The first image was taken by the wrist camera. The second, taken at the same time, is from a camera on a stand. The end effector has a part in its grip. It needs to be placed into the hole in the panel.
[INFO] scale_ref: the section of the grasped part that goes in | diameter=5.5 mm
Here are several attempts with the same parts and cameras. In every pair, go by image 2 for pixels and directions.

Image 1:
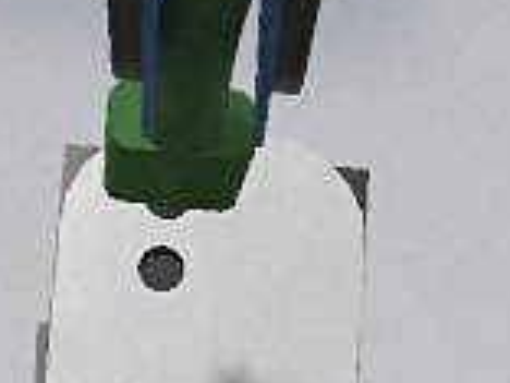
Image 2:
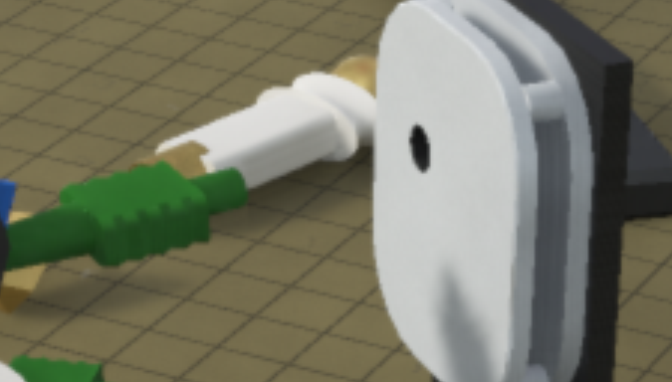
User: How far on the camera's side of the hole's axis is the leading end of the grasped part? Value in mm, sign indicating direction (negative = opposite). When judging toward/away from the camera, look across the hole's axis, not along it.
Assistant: +0.3
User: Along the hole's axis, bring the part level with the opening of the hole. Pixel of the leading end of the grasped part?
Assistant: (422, 156)

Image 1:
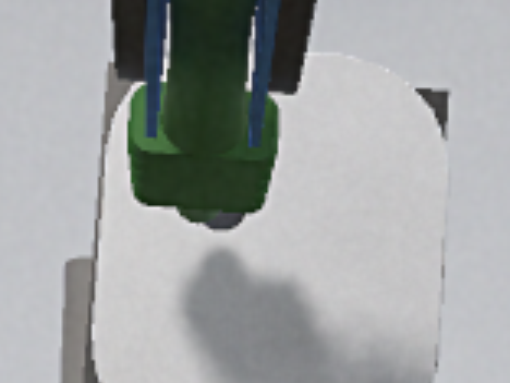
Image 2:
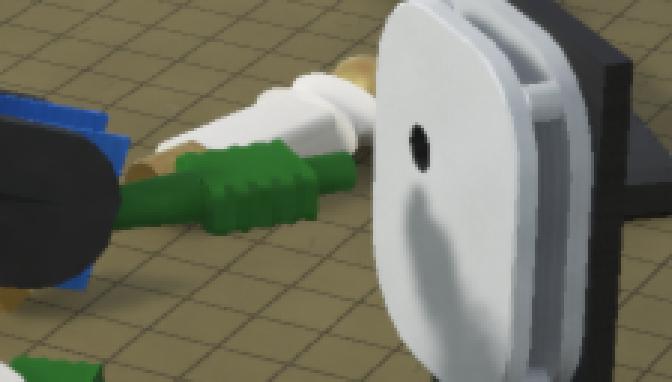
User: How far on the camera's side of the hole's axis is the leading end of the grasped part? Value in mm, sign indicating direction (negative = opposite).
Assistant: -3.8
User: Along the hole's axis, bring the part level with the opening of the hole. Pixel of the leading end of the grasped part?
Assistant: (410, 160)

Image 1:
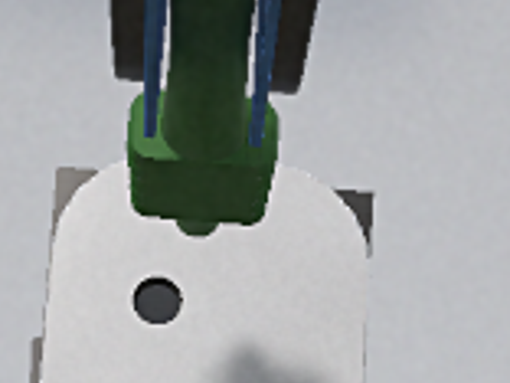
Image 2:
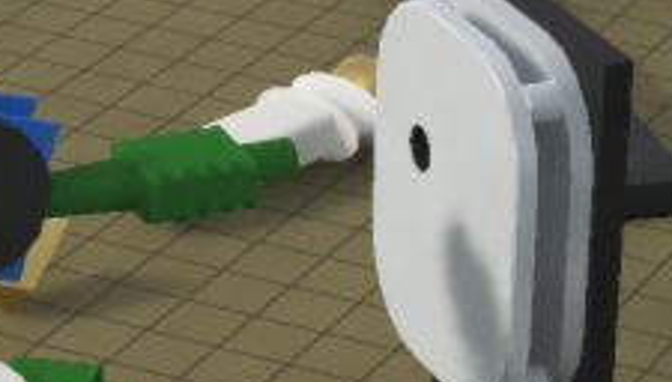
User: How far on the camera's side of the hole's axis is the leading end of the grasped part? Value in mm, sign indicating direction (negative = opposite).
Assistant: +5.8
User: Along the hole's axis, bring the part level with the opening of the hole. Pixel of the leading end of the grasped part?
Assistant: (435, 133)

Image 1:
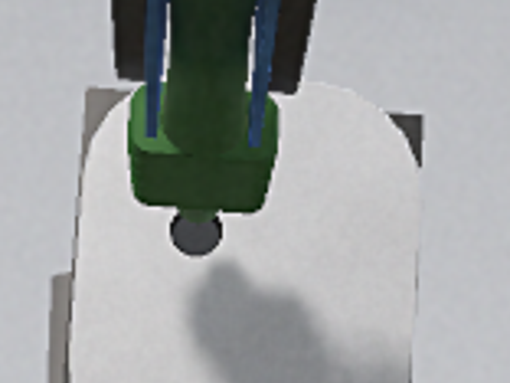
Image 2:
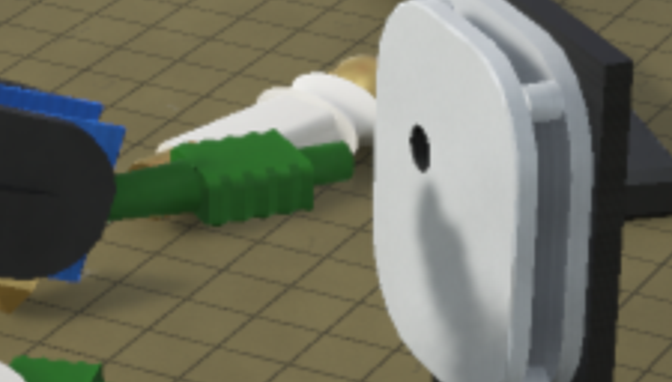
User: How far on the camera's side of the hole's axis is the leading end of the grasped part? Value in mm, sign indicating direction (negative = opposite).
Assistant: 0.0
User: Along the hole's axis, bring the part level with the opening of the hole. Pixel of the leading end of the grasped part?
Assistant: (420, 148)

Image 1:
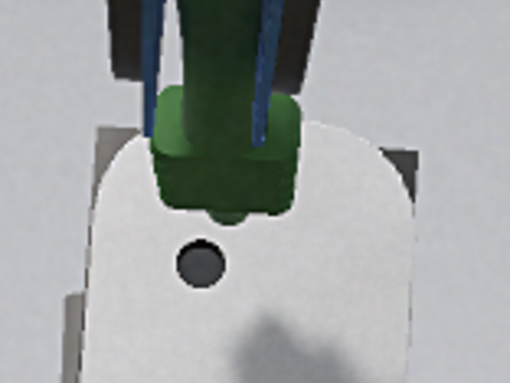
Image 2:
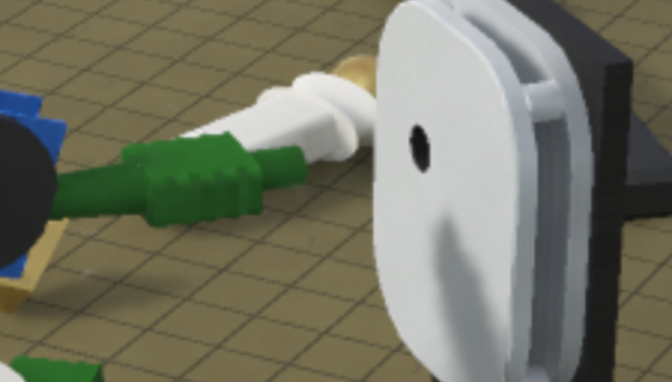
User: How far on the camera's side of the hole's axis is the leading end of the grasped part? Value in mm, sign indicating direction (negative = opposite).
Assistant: +3.3
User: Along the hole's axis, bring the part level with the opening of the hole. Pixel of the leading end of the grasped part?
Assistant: (429, 144)

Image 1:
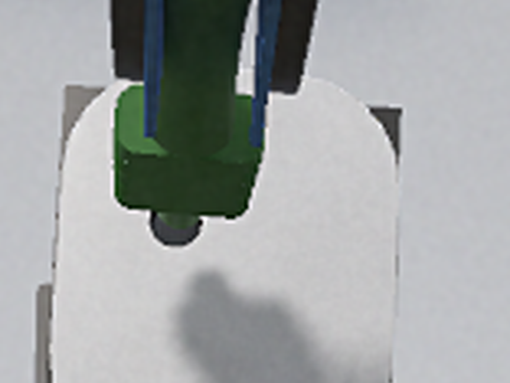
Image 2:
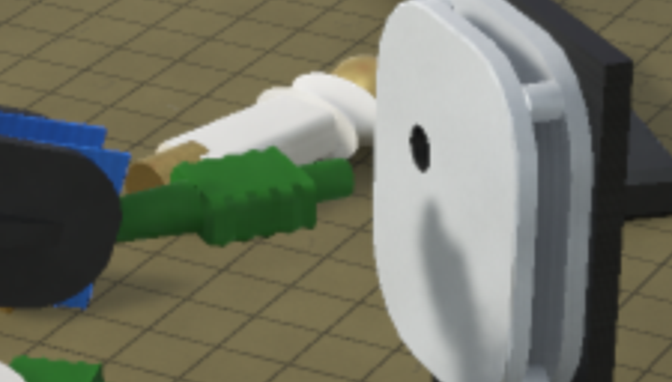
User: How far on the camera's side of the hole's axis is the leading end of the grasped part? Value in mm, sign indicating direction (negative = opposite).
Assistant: -0.5
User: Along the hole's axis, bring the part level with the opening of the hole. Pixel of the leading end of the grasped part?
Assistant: (421, 164)
